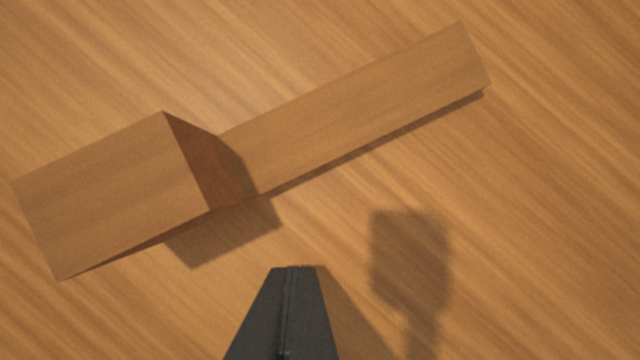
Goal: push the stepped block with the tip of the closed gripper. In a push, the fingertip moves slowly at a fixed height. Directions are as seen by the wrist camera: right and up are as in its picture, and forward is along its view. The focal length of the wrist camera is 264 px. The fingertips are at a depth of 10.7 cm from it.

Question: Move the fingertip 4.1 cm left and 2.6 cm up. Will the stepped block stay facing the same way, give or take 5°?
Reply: No.
